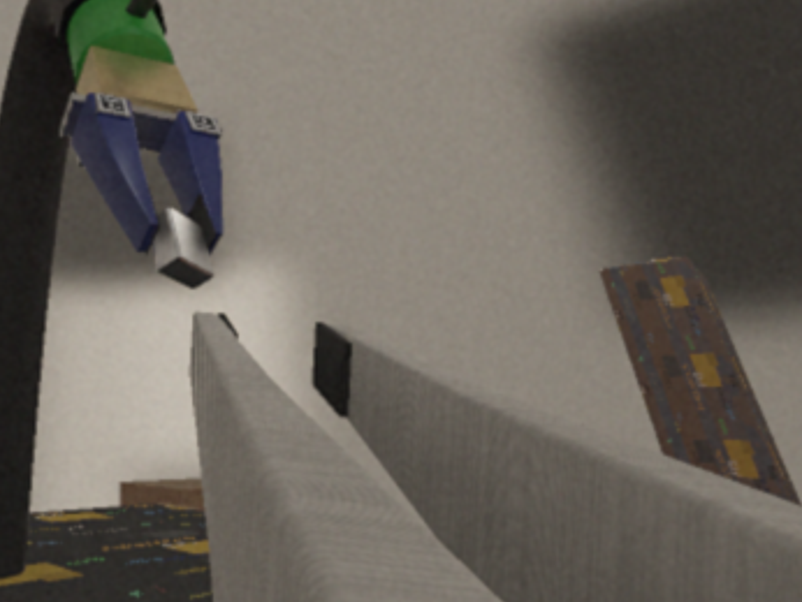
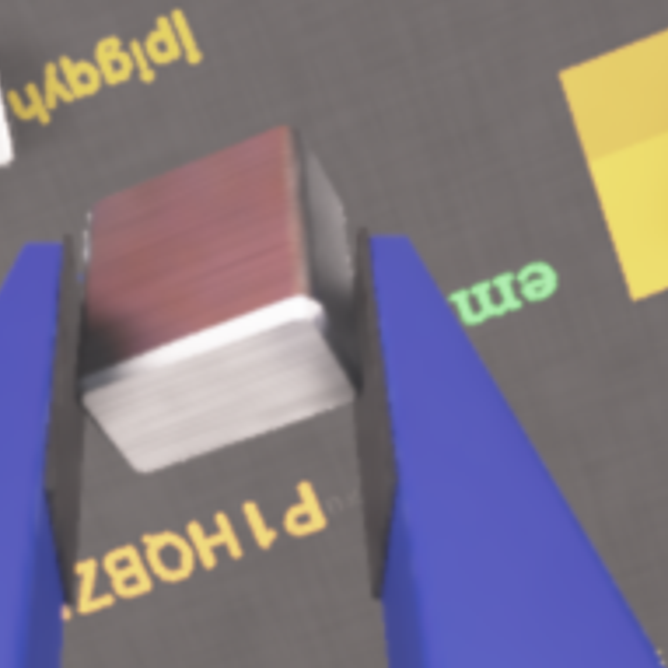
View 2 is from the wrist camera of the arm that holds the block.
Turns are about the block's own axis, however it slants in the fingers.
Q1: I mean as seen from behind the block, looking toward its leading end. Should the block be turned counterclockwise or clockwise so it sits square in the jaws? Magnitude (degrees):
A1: 25° clockwise
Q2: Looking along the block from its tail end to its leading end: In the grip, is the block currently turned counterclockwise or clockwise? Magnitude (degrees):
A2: 25° counterclockwise
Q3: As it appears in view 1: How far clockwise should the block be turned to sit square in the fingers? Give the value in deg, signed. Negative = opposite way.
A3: -25
